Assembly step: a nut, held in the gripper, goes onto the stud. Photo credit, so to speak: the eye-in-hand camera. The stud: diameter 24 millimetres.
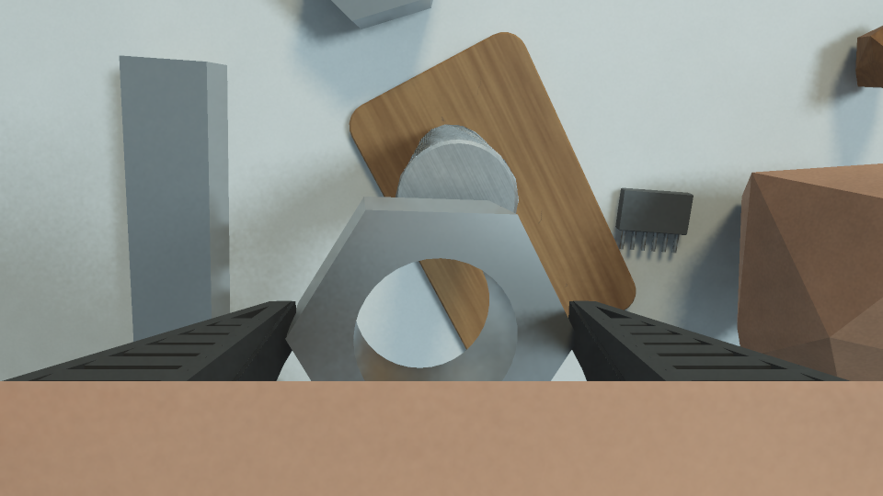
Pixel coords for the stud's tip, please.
(457, 201)
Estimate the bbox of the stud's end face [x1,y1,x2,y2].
[401, 143, 514, 256]
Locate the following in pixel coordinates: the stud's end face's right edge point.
(514, 201)
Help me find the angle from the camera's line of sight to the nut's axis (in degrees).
17
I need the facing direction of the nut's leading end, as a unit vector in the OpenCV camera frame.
[-0.13, -0.18, 0.97]
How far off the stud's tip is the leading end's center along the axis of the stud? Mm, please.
Hard to tell when looking along the axis: probably 6 to 18 mm. A look from the side would help.
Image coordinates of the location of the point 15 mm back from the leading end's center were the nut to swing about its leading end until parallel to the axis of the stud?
(419, 333)
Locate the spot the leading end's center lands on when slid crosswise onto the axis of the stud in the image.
(459, 209)
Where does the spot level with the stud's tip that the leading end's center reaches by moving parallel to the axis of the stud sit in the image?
(424, 288)
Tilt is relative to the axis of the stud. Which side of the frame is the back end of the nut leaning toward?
Right
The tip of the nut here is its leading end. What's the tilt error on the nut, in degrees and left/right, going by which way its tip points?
8° left
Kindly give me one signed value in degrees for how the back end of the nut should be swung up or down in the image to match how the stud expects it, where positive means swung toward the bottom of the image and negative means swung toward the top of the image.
+3°
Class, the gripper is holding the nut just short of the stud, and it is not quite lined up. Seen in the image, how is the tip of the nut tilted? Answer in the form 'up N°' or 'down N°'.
down 3°
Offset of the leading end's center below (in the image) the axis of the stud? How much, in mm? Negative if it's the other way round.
17
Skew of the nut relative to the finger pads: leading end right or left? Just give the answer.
left
